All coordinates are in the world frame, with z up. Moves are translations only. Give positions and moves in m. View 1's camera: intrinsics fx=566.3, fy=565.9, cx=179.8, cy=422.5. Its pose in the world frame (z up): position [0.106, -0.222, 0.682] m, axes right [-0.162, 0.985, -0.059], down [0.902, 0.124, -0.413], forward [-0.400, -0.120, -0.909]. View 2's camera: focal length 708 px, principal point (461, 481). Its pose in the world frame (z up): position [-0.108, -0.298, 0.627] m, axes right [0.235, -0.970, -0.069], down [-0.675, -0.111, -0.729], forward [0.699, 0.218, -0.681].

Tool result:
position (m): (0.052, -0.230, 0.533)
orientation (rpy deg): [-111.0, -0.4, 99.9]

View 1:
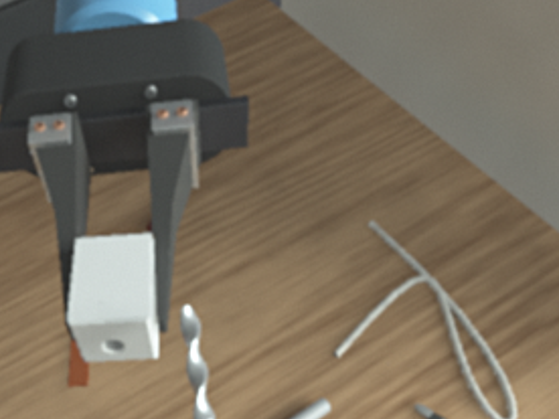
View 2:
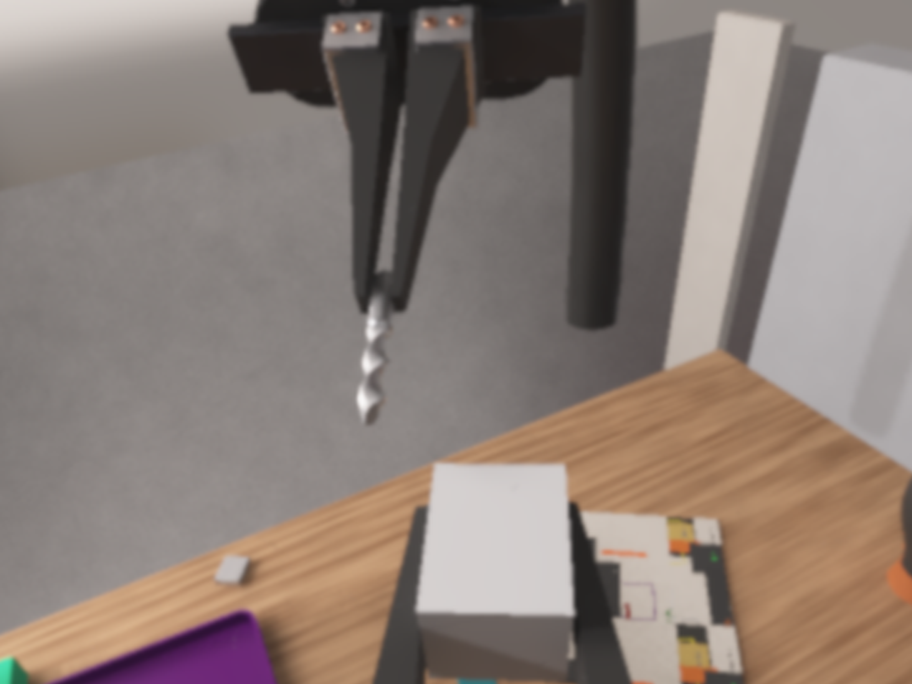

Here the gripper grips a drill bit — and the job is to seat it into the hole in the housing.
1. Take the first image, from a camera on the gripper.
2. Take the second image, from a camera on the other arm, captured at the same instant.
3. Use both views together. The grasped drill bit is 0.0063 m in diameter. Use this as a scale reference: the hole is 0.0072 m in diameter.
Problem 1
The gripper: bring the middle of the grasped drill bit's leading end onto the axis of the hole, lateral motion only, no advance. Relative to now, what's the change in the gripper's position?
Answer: (0.006, -0.027, -0.024)
